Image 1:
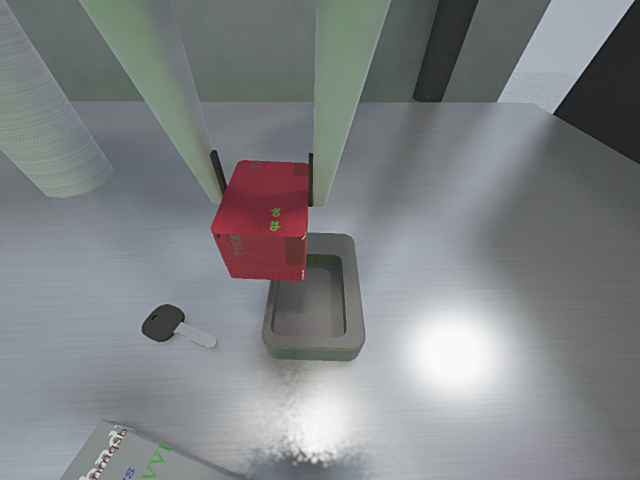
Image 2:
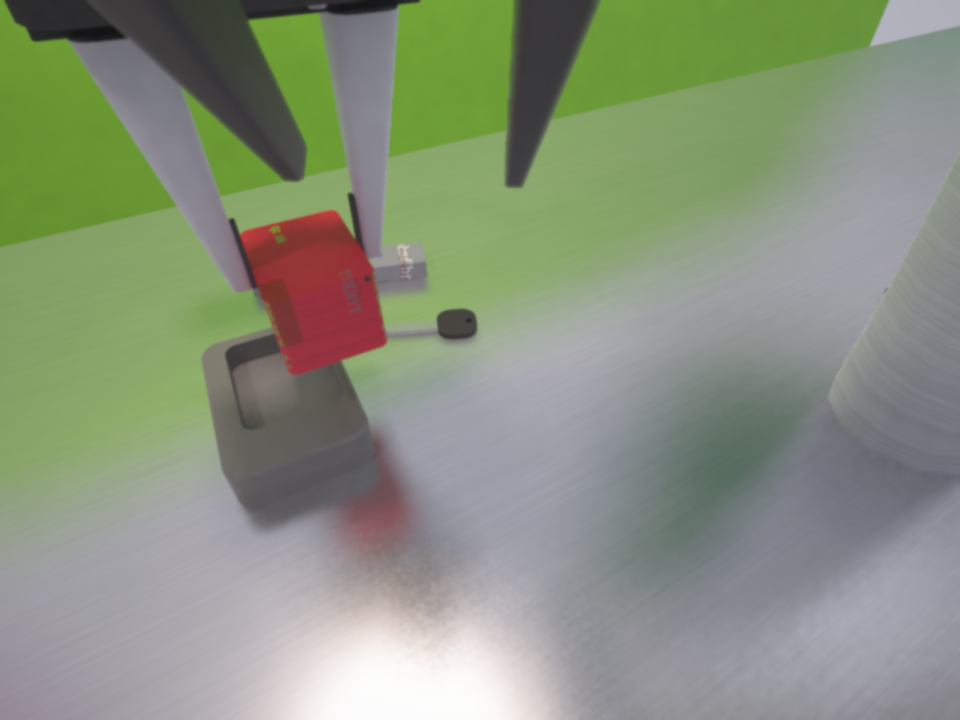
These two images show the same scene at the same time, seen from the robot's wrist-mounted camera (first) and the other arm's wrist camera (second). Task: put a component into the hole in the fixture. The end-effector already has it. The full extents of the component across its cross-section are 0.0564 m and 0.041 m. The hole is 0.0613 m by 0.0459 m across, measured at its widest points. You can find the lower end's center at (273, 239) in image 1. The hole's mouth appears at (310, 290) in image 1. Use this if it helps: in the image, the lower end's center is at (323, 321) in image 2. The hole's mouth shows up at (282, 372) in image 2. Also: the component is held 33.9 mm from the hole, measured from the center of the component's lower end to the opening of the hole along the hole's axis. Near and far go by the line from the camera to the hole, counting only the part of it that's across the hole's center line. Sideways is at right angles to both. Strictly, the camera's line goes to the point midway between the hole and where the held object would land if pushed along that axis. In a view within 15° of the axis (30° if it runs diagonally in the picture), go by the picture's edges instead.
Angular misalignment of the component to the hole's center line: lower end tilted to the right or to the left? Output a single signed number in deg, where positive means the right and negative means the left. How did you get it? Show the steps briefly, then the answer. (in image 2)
Lower end at (323, 321)
30 mm back along its center line: (307, 263)
If it were straight, that would be at (309, 263)
The difference has a component of 1.4 px to the left
At about 2.58 px/mm, that's 1.4 / 2.58 = 0.5 mm
Its rear end leans asin(0.5 / 30) = 1° that way, so its lower end points to the right
=> 1
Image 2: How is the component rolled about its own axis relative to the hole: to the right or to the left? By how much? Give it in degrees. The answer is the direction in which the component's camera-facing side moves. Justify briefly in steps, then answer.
Across its lower end, its midline runs from (276, 336) to (368, 307)
Matched to the hole, that would run from (276, 336) to (368, 307)
So it's rolled about 0°
=> 0°
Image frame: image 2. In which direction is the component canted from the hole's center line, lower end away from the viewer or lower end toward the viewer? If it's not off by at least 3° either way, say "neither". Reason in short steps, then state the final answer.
Lower end at (323, 321)
30 mm back along its center line: (307, 263)
If it were straight, that would be at (309, 263)
The difference has a component of 0.7 px away from the viewer
At about 1.38 px/mm, that's 0.7 / 1.38 = 0.5 mm
Its rear end leans asin(0.5 / 30) = 1° that way, so its lower end points toward the viewer
=> neither
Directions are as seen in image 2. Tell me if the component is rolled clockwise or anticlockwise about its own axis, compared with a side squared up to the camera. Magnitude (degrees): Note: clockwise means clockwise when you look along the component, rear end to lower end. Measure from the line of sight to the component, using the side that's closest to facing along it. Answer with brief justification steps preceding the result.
Across its lower end, its midline runs from (276, 336) to (368, 307)
Square to the camera, that would run from (275, 333) to (369, 310)
So it's rolled about 5° anticlockwise
=> Anticlockwise, 5°
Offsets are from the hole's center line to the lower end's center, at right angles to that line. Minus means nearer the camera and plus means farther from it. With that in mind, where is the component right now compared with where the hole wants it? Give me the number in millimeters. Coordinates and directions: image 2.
-13.5 mm
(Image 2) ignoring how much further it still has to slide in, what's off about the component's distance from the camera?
it's too close
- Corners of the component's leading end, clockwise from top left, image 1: (248, 206), (308, 209), (304, 281), (227, 278)
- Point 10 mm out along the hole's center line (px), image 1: (310, 282)
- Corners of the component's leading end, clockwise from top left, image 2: (263, 300), (350, 276), (389, 344), (290, 377)
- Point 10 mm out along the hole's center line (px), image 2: (276, 357)
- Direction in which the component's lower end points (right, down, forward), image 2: [0.02, 0.74, 0.67]
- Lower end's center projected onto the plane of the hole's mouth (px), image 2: (337, 376)
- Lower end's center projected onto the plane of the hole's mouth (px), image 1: (278, 270)
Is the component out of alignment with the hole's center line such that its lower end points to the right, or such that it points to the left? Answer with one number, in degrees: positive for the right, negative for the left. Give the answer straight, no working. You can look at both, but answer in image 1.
-1
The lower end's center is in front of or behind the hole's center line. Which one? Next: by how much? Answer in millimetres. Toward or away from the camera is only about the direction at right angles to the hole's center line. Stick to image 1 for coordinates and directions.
Behind, 17.8 mm
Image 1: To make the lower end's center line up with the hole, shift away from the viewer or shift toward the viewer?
Toward
